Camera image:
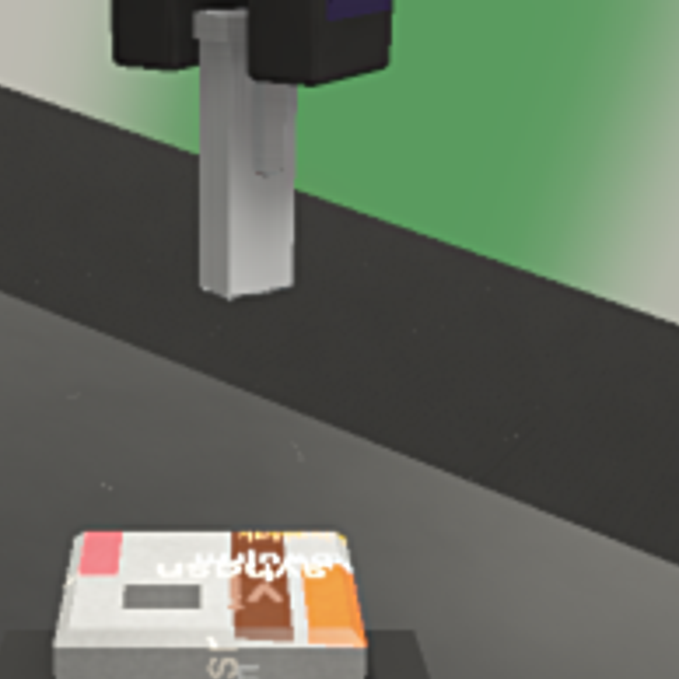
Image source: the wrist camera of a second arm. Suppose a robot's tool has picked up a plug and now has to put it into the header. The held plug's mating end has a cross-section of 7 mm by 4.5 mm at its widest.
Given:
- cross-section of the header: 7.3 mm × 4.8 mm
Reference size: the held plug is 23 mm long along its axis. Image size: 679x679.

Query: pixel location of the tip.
(245, 289)
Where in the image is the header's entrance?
(162, 596)
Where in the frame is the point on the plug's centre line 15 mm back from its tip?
(247, 114)
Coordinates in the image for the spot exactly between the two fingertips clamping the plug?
(249, 67)
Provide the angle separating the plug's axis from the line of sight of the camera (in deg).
76°
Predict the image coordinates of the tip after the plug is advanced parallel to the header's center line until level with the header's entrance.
(242, 558)
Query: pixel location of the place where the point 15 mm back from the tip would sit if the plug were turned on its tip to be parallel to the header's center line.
(247, 115)
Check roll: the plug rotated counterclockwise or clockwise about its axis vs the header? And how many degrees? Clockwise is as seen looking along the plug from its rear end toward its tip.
Counterclockwise, 36°
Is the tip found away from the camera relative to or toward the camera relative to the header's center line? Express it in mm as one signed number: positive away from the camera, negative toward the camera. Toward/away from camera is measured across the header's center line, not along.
7.9
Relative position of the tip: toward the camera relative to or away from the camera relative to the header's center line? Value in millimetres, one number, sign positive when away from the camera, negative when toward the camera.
7.9
